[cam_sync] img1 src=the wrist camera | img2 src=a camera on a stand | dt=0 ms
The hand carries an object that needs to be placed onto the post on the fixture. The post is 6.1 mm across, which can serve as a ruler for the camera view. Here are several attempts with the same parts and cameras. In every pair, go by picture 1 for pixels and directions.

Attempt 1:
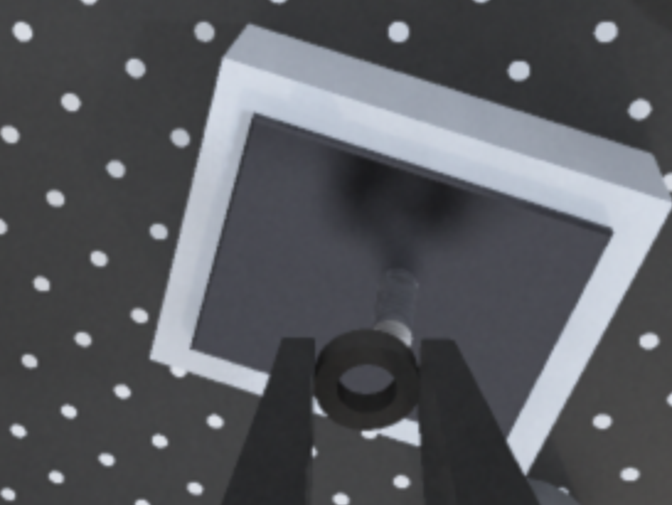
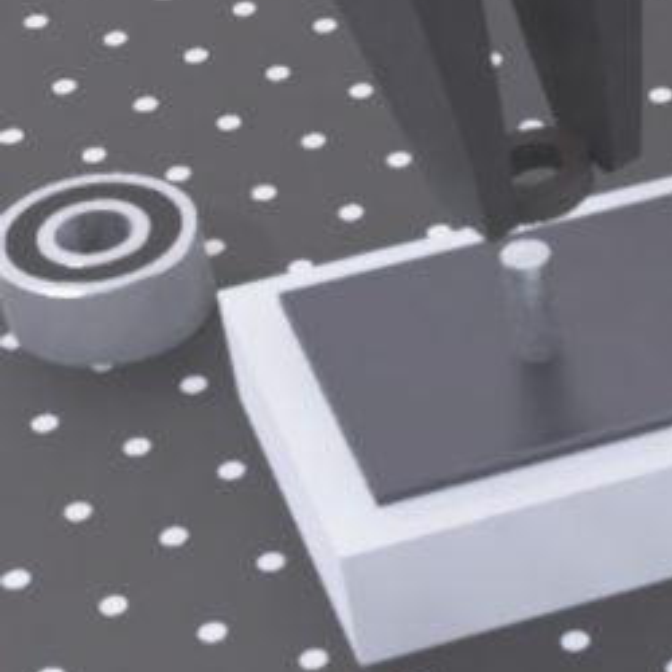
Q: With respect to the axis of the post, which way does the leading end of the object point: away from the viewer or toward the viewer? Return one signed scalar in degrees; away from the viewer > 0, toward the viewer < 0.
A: +1

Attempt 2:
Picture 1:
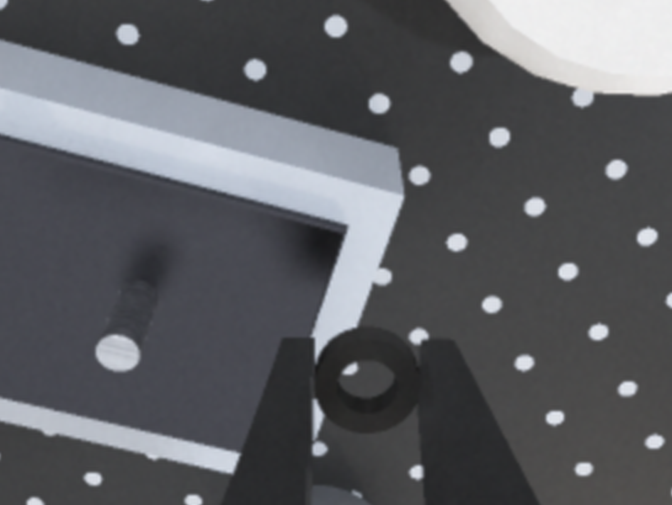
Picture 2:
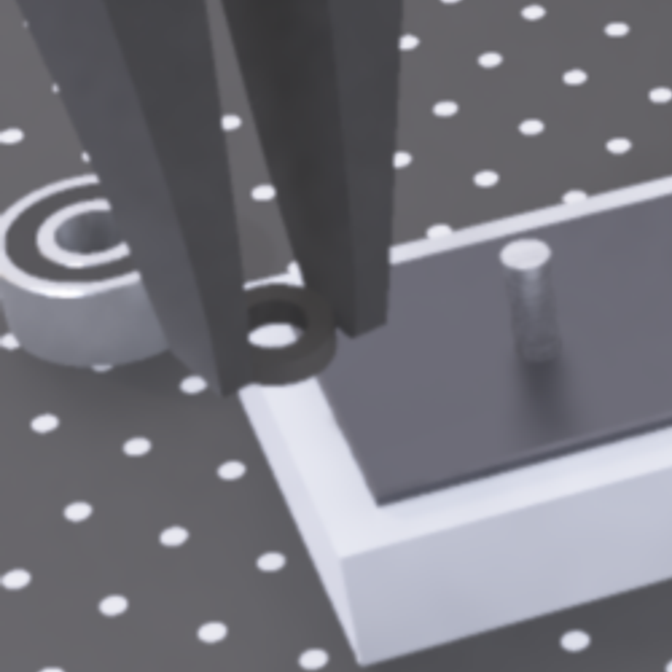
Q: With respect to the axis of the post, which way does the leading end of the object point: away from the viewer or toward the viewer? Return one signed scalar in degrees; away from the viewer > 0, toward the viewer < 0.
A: +8

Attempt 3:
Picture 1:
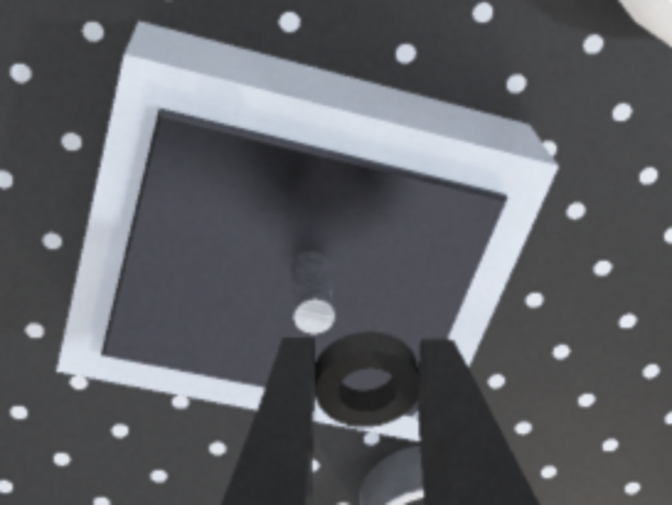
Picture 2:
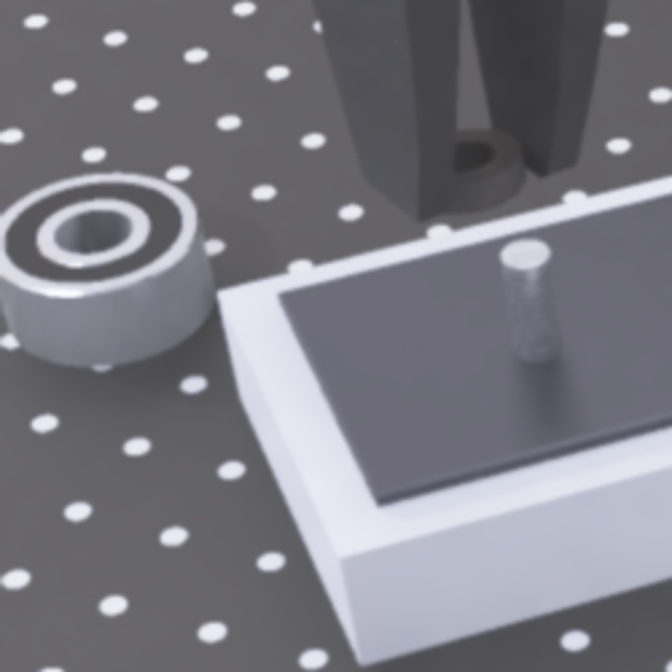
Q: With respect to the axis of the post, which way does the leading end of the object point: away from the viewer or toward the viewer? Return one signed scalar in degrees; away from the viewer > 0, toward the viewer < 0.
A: -6

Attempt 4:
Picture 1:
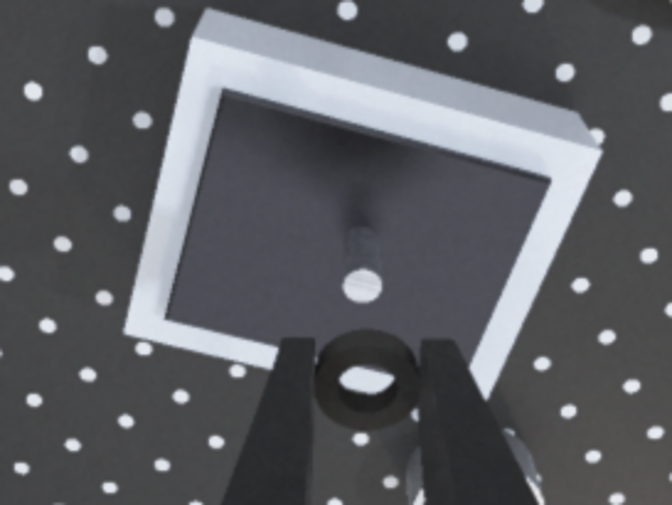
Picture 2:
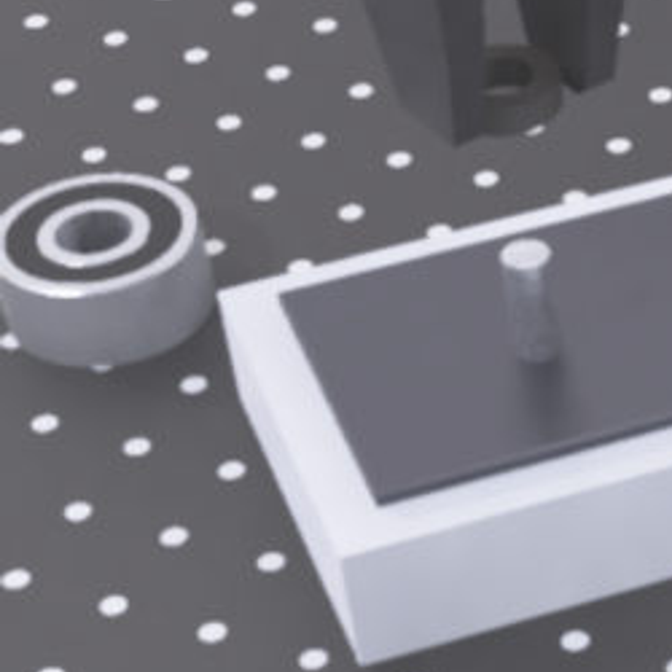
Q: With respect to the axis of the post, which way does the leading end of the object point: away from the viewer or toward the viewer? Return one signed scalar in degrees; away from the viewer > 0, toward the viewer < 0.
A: 0
